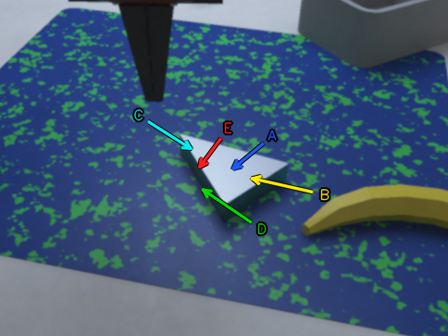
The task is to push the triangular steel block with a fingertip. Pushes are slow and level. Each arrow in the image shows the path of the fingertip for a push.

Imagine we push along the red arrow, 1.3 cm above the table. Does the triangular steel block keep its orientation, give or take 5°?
No.
